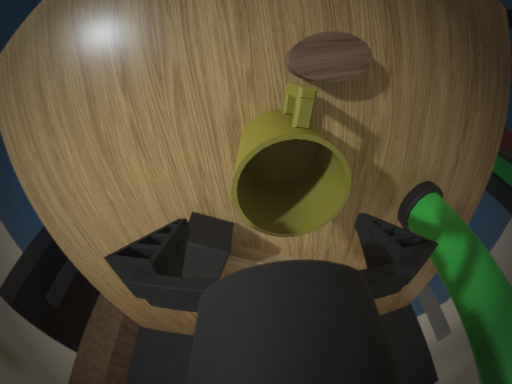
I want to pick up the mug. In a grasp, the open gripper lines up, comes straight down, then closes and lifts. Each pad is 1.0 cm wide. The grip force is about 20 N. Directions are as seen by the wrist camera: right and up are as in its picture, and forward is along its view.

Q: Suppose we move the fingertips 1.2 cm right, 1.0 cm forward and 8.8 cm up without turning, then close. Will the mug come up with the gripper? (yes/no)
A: yes

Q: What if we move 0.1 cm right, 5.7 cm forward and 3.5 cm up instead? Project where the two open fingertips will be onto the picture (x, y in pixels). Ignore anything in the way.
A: [211, 173] and [326, 171]

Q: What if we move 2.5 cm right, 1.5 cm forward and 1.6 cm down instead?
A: [234, 246] and [374, 237]

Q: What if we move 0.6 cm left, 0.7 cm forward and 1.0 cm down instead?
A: [184, 237] and [342, 233]

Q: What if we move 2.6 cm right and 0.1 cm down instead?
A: [233, 227] and [388, 219]
